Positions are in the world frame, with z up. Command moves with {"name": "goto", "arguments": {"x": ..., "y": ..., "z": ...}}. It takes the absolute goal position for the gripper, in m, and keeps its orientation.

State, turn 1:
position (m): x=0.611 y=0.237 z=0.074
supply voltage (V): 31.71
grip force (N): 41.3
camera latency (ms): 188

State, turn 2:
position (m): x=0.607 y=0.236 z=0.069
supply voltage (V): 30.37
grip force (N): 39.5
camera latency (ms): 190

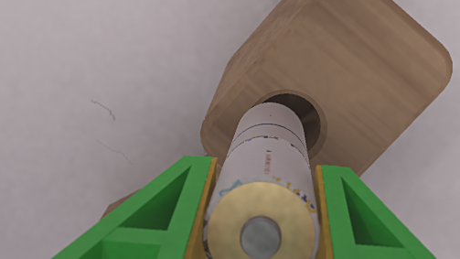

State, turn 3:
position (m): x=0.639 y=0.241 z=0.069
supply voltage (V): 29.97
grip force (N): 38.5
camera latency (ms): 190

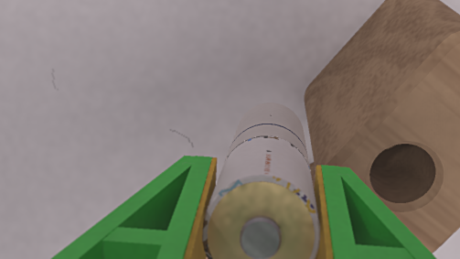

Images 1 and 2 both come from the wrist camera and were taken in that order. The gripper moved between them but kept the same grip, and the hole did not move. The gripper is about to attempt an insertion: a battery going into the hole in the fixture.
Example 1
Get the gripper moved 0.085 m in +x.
{"name": "goto", "arguments": {"x": 0.724, "y": 0.241, "z": 0.069}}
